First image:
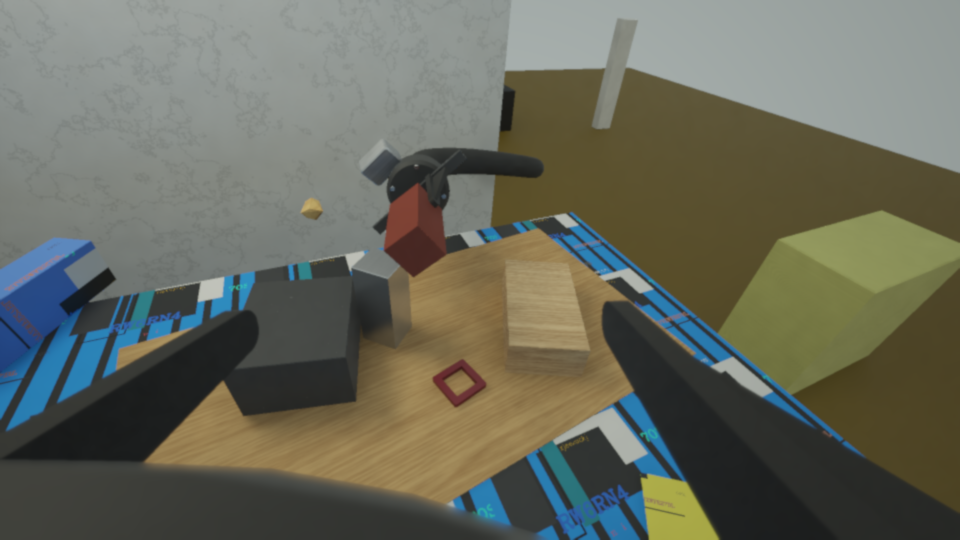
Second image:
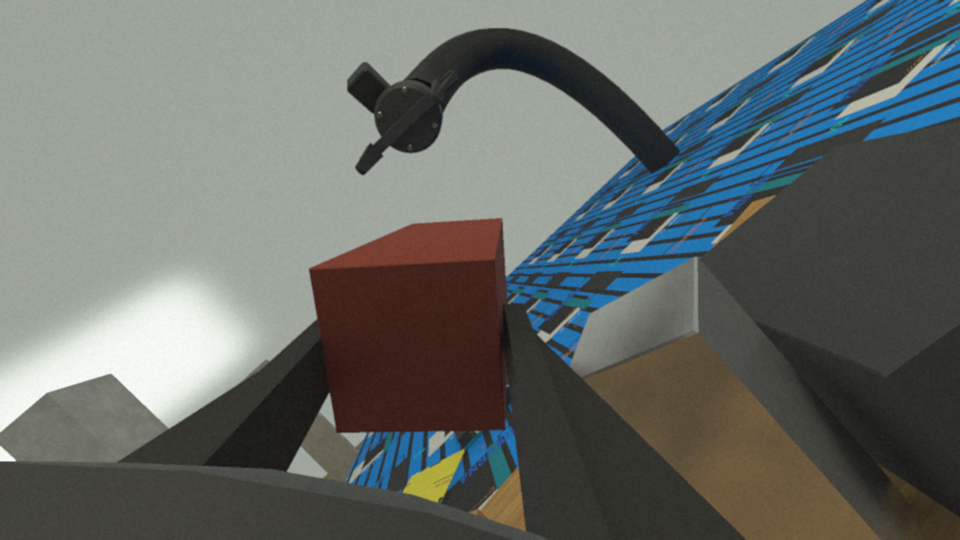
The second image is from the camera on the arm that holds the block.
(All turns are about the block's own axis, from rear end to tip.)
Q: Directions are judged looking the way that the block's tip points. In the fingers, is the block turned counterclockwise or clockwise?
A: Counterclockwise
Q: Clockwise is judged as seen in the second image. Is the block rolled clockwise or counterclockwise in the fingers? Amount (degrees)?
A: Counterclockwise, 3°
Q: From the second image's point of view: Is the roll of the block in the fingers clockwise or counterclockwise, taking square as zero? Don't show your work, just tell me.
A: Counterclockwise
